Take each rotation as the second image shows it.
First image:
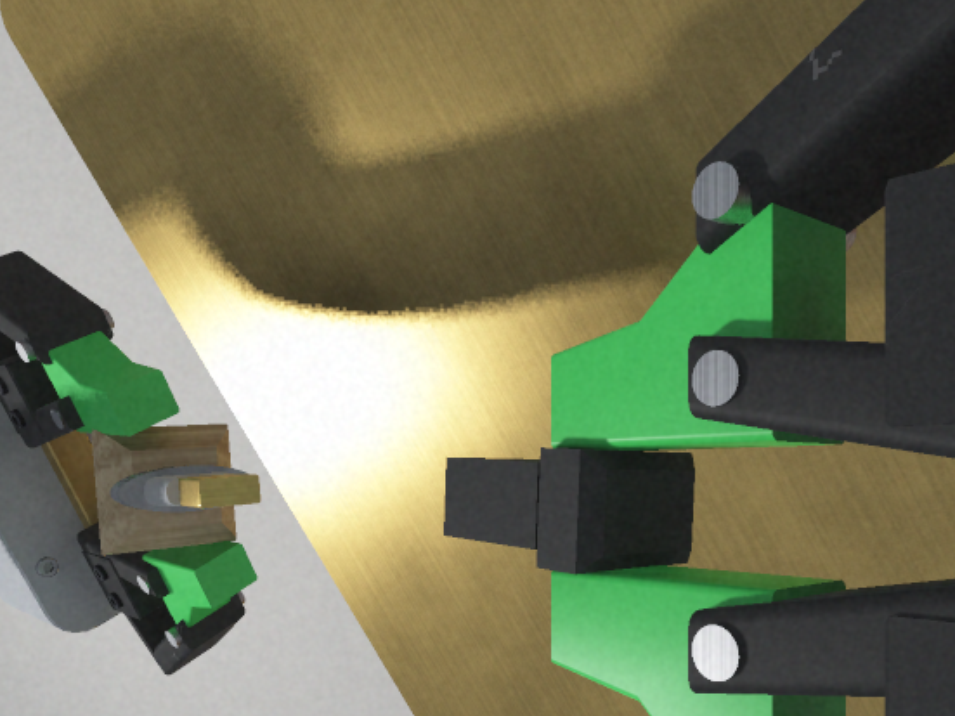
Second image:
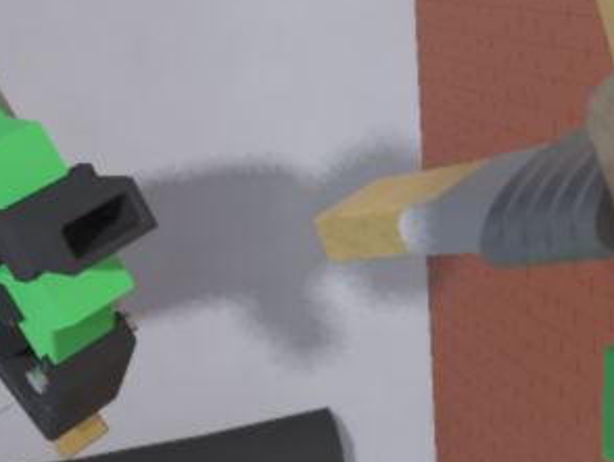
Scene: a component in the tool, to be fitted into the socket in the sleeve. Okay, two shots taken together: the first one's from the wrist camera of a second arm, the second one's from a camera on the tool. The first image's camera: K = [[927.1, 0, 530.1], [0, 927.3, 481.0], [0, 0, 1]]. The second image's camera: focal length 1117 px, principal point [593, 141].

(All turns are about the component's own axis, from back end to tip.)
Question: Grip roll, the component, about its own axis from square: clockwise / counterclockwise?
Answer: Counterclockwise
